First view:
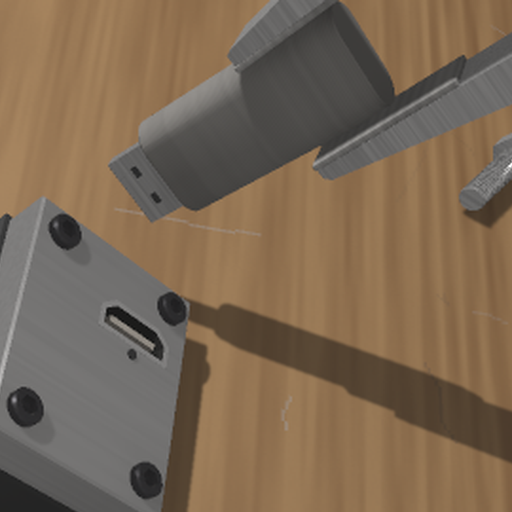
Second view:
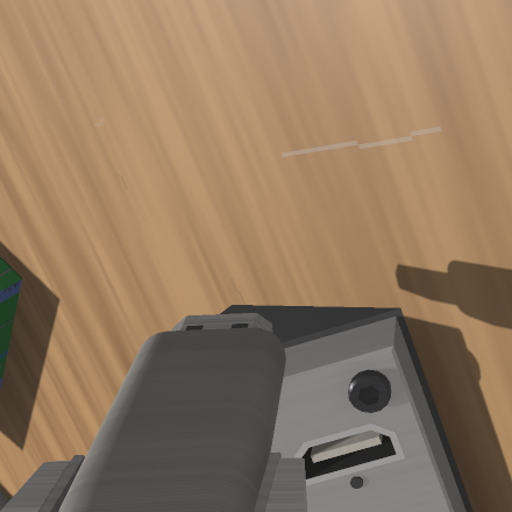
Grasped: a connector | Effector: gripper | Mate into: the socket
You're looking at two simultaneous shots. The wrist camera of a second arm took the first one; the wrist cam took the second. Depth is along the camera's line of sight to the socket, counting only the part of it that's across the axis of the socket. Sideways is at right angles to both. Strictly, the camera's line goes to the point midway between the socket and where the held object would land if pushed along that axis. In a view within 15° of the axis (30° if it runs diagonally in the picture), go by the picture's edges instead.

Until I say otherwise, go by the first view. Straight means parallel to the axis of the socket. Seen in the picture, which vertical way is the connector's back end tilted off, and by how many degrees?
Down, 4°

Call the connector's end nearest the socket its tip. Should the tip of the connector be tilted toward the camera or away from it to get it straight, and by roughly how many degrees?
Away from the camera, 2°

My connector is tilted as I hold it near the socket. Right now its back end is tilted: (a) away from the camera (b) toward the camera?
a

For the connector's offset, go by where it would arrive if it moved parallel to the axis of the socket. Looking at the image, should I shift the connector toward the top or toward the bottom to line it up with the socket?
Shift it toward the bottom of the image.

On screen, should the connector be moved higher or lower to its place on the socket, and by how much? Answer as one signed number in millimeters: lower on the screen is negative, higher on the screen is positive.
-23 mm

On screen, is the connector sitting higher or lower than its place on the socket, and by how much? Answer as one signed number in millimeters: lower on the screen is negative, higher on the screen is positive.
+23 mm

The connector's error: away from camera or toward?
Away from the camera.

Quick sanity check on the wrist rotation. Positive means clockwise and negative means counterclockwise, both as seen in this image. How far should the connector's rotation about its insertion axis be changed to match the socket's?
-17°
